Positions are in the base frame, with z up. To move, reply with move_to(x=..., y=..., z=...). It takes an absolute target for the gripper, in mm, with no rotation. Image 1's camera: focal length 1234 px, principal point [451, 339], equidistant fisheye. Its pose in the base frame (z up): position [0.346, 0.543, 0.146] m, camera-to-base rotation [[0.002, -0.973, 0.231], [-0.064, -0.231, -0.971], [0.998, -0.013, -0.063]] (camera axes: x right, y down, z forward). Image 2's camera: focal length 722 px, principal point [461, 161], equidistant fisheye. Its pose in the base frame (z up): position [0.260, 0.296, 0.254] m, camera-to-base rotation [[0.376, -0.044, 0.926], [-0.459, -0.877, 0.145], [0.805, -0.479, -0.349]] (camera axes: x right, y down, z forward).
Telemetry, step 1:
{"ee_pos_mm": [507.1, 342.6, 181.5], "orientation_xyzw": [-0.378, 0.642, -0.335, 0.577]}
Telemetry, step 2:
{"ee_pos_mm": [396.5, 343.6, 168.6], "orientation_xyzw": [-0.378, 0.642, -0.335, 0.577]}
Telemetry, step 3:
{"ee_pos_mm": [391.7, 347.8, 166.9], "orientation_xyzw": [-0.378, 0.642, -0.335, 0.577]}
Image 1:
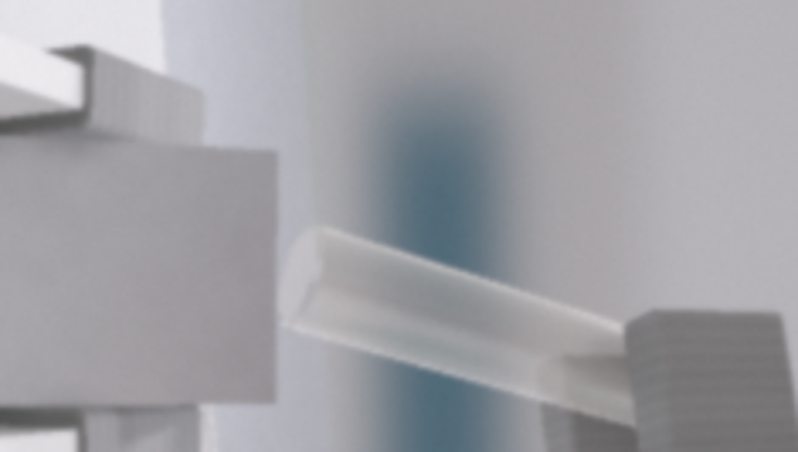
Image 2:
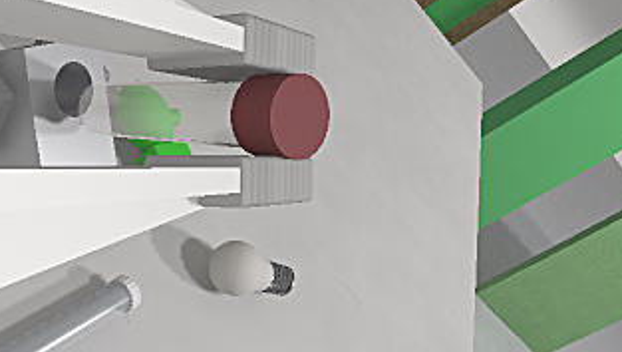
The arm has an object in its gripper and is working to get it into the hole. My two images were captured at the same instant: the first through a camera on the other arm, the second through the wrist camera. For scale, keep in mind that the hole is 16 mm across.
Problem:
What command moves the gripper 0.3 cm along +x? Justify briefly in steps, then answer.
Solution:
Now at [391.7, 347.8, 166.9]
Move by [3.0, 0.0, 0.0]
x: 391.7 + 3.0 = 394.7
y: 347.8 + 0.0 = 347.8
z: 166.9 + 0.0 = 166.9
Final answer: move_to(x=394.7, y=347.8, z=166.9)
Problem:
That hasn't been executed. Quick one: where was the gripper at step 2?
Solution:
[396.5, 343.6, 168.6]
